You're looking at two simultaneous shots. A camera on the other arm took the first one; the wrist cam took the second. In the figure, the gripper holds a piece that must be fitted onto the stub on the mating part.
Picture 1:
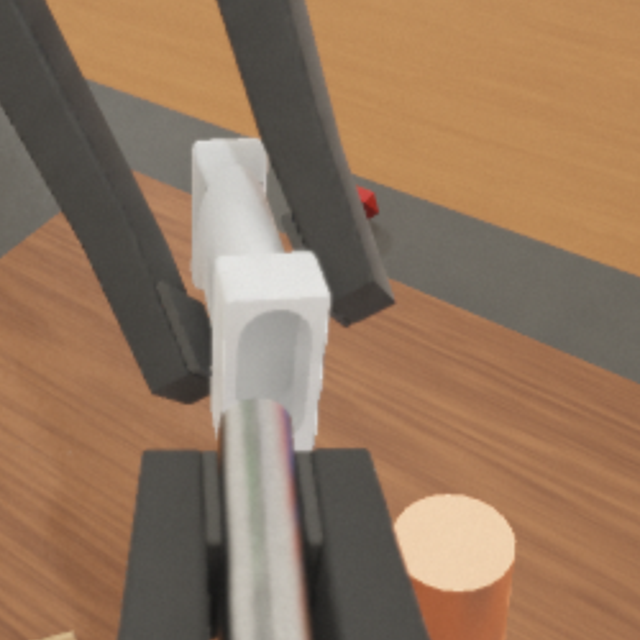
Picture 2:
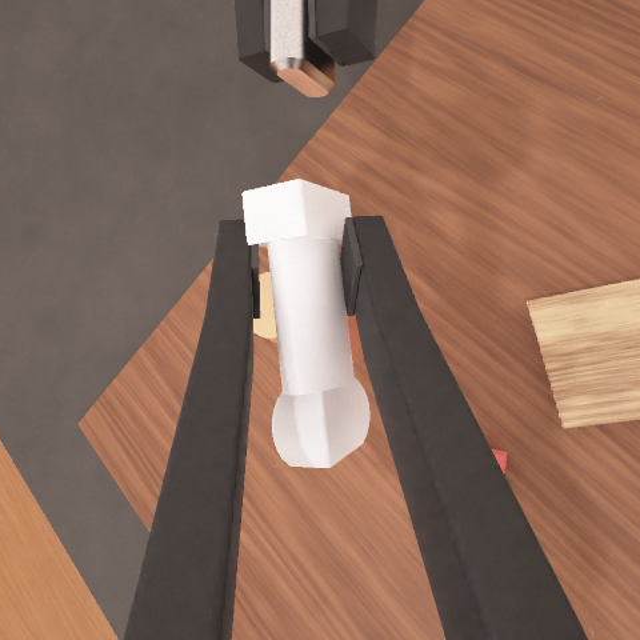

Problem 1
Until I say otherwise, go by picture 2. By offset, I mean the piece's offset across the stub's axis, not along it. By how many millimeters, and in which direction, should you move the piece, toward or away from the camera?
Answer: 6.8 mm toward the camera

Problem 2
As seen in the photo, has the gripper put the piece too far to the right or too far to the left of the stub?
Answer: It has put it too far to the left.

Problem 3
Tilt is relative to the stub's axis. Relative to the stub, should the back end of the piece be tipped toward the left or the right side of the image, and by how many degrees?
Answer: Toward the left side, 6 degrees

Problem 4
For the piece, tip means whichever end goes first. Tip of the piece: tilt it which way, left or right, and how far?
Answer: 6° to the right

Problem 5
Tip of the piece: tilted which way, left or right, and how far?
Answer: 6° to the left
